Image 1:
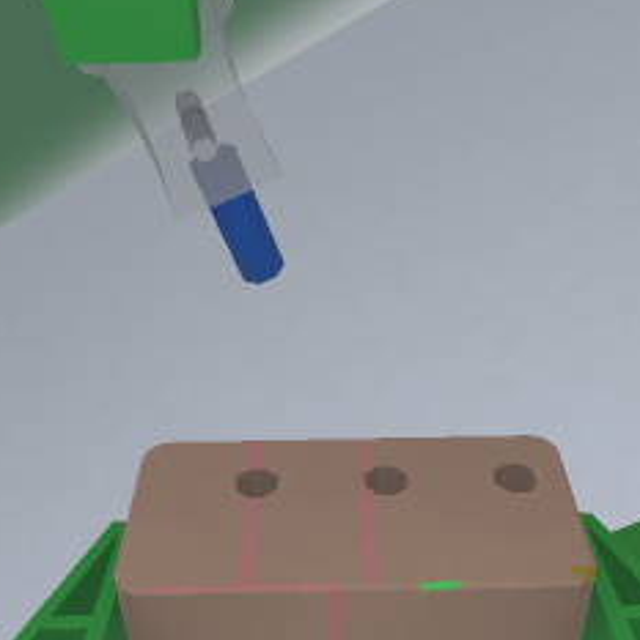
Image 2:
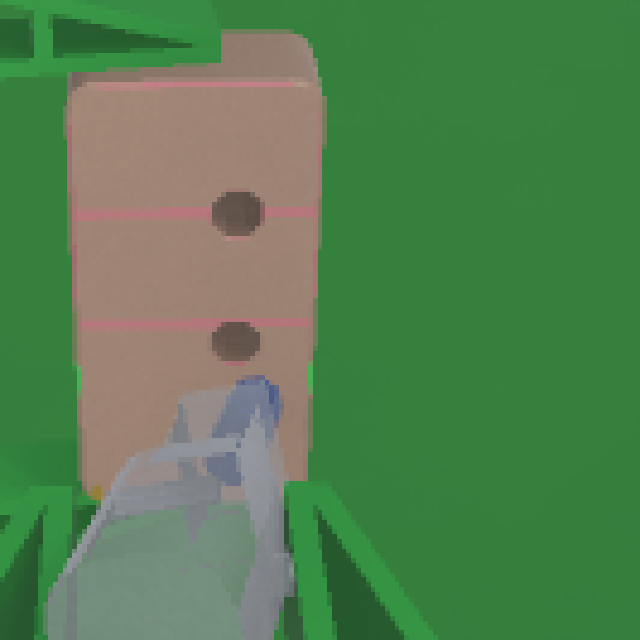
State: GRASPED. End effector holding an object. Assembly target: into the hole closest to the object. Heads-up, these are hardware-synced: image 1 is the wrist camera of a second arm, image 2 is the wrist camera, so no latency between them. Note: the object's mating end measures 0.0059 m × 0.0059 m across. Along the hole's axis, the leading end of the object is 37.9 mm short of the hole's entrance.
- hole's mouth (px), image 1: (256, 481)
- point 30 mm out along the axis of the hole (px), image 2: (252, 338)
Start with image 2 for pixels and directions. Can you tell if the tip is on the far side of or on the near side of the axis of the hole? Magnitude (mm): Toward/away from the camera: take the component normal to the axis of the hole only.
far side, 3.3 mm
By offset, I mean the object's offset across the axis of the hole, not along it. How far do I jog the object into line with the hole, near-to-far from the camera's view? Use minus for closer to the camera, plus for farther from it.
-3.3 mm
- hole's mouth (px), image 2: (237, 214)
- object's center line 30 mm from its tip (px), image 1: (172, 68)
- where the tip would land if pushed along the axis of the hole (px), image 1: (277, 481)
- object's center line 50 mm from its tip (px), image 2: (173, 598)
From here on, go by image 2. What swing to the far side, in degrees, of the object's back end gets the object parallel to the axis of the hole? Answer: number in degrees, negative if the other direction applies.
17
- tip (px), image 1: (263, 268)
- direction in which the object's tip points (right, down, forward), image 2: [0.22, -0.25, 0.94]
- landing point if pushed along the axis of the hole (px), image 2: (237, 236)
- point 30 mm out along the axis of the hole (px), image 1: (242, 319)
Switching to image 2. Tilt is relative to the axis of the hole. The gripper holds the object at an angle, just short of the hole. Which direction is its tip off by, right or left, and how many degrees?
Right, 10 degrees
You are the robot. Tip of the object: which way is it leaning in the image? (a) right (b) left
a
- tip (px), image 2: (255, 400)
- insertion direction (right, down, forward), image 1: [0.02, 0.80, 0.60]
